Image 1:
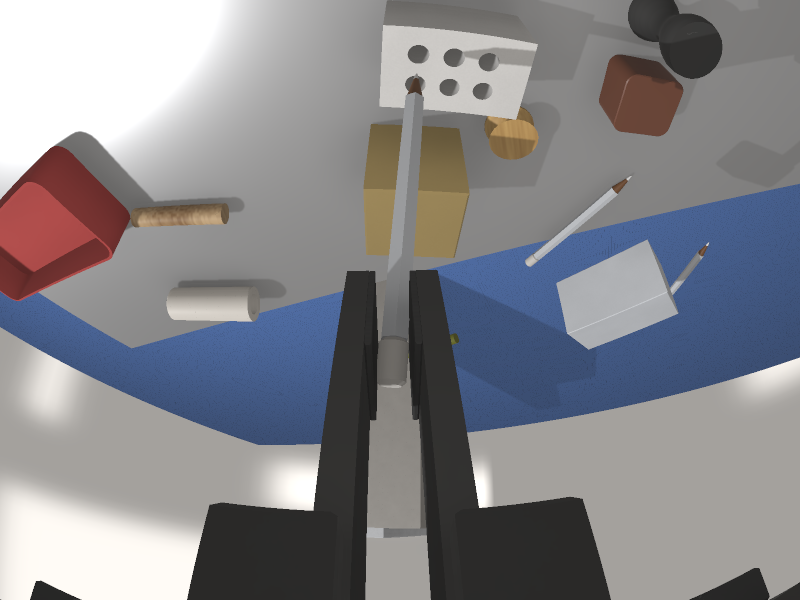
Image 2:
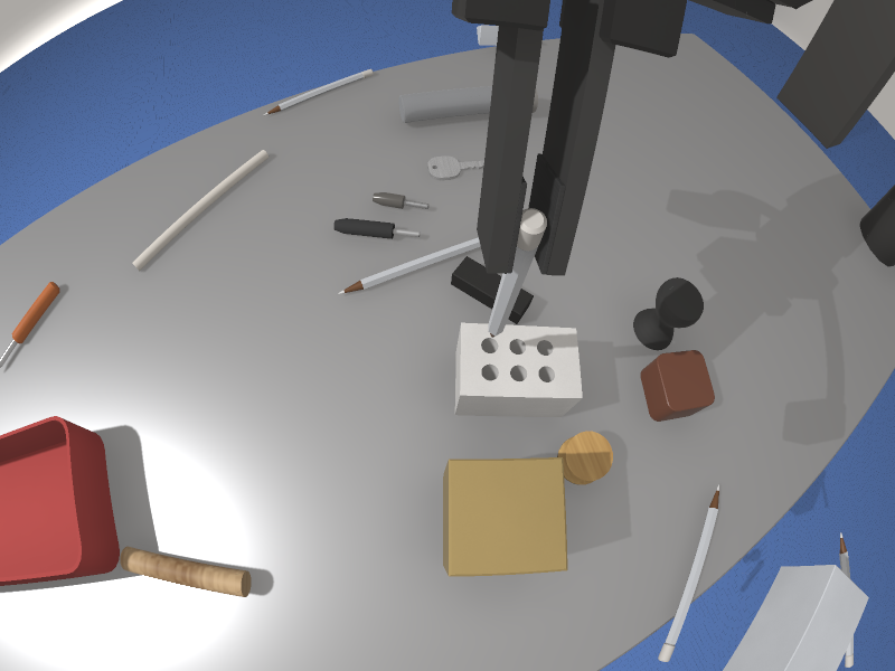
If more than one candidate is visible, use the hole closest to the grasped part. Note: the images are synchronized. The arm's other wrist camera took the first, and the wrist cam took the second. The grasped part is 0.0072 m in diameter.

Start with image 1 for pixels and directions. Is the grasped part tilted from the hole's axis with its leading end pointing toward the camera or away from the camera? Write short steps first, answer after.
Leading end at (416, 74)
50 mm back along its center line: (408, 173)
If it were straight, that would be at (420, 152)
The difference has a component of 22.3 px away from the camera
At about 2.69 px/mm, that's 22.3 / 2.69 = 8.3 mm
Its tail end leans asin(8.3 / 50) = 10° that way, so its leading end points toward the camera
Answer: Toward
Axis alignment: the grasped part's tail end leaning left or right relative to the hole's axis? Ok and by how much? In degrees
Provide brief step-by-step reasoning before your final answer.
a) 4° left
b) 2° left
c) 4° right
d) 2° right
Leading end at (416, 74)
50 mm back along its center line: (408, 173)
If it were straight, that would be at (420, 152)
The difference has a component of 13.1 px left
At about 3.51 px/mm, that's 13.1 / 3.51 = 3.7 mm
Its tail end leans asin(3.7 / 50) = 4° that way, so its leading end points right
Answer: a
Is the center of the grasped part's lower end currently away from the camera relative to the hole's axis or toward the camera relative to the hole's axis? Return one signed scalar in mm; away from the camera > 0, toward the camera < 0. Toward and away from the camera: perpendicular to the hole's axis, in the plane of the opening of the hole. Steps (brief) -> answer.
Image 1: leading end at (416, 74), hole at (418, 54)
Image 2: leading end at (492, 337), hole at (489, 345)
Let g be the gap along the axis, d the offset away from image 1's camera, and s the offset to the right in image 1
s ≈ -1.1 mm
In image 1 it looks 7.6 mm out along the axis: 0.39 g + 0.92 d + 0.01 s = 7.6
In image 2 it looks 4.1 mm out along the axis: 0.42 g - 0.82 d + 0.4 s = 4.1
Solving: g = 14.8 mm, d = 2.0 mm
Answer: 2.0
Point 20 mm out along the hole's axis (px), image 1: (419, 75)
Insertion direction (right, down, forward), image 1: [0.01, -0.85, 0.53]
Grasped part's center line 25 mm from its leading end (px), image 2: (497, 322)
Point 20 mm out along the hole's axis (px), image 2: (495, 328)
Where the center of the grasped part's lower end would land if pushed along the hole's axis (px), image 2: (488, 349)
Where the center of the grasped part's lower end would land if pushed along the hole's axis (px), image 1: (415, 58)
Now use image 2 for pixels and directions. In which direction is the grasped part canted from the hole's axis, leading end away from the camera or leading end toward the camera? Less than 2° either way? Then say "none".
Away
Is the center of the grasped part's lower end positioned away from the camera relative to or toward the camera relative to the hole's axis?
Toward
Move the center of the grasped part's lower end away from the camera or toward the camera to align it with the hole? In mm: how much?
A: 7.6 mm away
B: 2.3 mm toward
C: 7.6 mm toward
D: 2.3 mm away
D
